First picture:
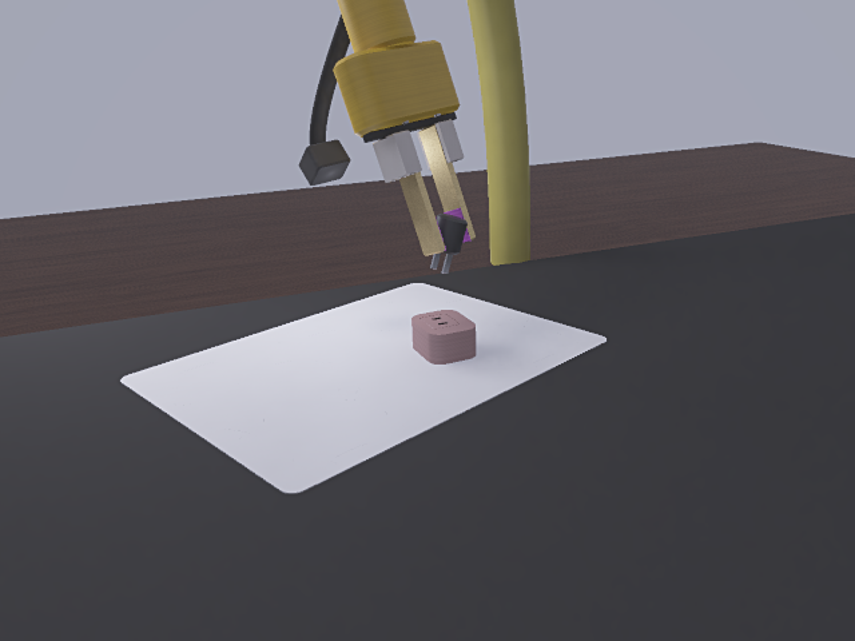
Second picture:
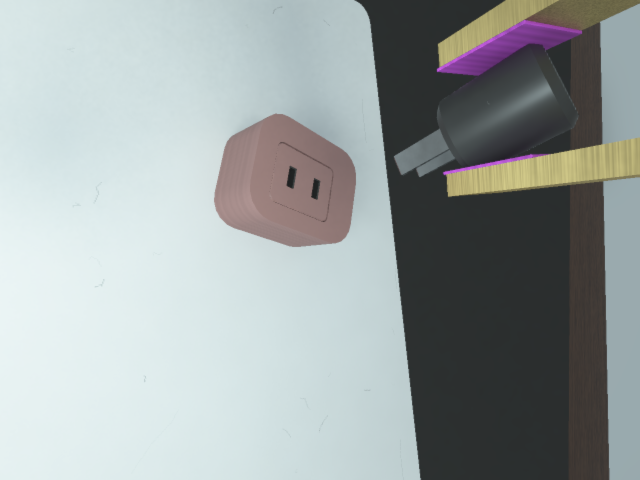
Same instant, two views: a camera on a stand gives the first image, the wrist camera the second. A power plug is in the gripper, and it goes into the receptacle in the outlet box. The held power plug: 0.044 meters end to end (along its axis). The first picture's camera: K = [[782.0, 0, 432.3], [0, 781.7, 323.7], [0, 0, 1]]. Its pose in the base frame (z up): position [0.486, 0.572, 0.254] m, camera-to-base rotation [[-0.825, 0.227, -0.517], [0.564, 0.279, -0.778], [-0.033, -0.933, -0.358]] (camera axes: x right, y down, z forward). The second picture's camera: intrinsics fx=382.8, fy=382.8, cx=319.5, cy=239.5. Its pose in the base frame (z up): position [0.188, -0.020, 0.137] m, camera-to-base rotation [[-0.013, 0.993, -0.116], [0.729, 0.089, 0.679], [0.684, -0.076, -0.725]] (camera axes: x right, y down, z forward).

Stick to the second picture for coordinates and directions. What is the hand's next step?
Tilt the power plug's rear end 15 deg down in the image and 10 deg closer to the camera, pivoting on its tip. Turn it 21 deg clockwise, as seen from its rear end. Move the power plug 0.39 cm up in the image and 0.34 cm closer to the camera. Then slide it straight in.
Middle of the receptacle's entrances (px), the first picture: (439, 321)
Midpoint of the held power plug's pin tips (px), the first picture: (438, 271)
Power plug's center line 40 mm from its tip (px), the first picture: (451, 222)
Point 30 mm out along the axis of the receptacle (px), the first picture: (438, 286)
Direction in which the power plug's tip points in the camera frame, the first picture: [-0.25, 0.94, 0.24]
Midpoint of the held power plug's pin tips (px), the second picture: (407, 167)
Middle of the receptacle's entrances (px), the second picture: (304, 183)
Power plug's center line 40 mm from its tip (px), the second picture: (541, 91)
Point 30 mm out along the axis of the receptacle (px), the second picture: (362, 166)
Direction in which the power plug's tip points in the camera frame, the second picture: [-0.70, 0.36, 0.61]
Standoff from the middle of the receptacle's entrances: 4.45 cm
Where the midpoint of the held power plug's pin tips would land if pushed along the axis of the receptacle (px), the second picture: (312, 191)
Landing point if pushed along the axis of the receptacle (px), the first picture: (440, 323)
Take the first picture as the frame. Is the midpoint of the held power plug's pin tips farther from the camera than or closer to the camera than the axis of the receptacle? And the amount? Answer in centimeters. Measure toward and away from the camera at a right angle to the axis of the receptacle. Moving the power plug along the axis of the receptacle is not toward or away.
Closer, 0.52 cm
